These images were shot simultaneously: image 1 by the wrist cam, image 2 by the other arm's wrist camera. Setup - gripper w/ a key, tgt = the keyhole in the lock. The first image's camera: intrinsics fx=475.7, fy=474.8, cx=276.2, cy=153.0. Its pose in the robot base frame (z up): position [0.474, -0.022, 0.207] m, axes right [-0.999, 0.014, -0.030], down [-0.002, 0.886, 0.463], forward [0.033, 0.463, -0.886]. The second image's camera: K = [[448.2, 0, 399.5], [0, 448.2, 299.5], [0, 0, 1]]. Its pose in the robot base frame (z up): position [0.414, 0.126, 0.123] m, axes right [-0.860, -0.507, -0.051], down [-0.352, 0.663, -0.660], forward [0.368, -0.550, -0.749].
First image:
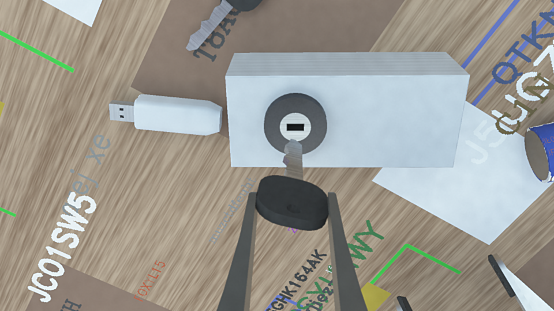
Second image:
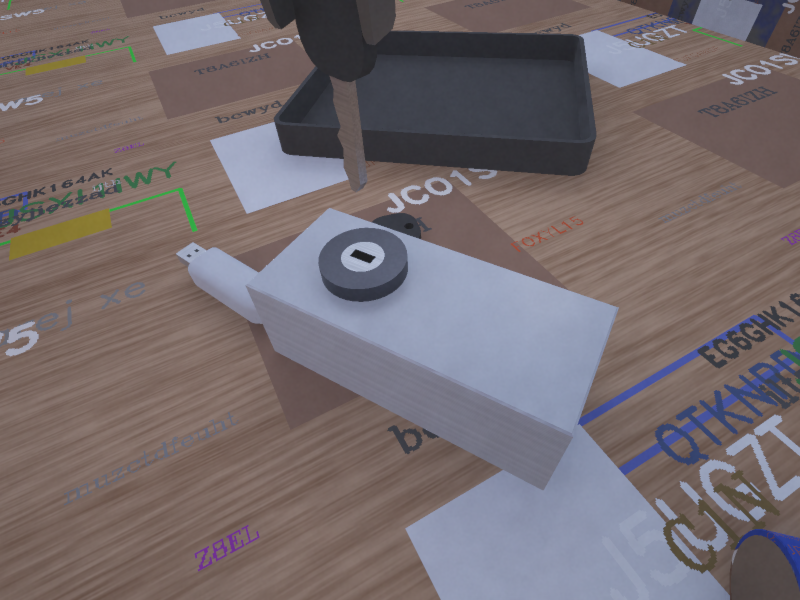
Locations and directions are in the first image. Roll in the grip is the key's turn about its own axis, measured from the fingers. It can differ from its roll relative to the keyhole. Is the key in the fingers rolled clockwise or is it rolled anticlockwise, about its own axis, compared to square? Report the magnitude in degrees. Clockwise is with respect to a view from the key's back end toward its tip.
15 degrees clockwise
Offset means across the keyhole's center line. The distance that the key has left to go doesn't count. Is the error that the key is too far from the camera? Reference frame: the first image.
No
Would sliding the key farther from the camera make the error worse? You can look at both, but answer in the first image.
No
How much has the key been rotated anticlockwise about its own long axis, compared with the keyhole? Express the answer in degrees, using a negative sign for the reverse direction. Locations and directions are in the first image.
-15
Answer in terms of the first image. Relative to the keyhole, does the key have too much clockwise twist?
Yes.
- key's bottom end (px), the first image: (292, 142)
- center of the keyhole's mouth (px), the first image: (295, 127)
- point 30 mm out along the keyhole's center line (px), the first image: (295, 164)
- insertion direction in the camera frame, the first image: [0.03, -0.46, 0.89]
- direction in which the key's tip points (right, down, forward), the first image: [0.03, -0.46, 0.89]
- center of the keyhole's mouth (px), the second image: (362, 256)
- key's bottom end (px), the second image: (357, 188)
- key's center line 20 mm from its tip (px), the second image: (345, 110)
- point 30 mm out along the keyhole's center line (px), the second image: (347, 159)
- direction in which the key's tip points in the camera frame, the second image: [0.05, 0.66, 0.75]
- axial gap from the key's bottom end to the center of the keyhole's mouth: 20 mm
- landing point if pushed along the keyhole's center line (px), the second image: (365, 248)
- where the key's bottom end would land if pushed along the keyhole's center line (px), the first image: (292, 119)
